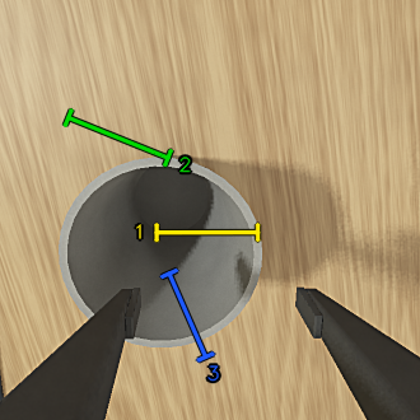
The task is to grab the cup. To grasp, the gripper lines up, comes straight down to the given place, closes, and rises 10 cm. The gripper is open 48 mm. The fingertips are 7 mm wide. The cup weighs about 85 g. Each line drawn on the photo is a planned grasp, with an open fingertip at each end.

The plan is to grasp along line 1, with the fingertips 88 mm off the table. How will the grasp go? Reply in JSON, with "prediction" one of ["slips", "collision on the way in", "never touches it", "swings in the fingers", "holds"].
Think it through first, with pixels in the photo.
Open fingertips: (156, 232) and (257, 232)
Way in: clear.
The fingers overlap it by 23 mm from their tips.
Width at the pads: 4 mm
Once gripped, the pads press on it head-on.
Weight: about 85 g
Center of mass: (167, 217), 39 mm horizontally from the middle of where it's gripped
The pads can hold that.
Answer: {"prediction": "holds"}
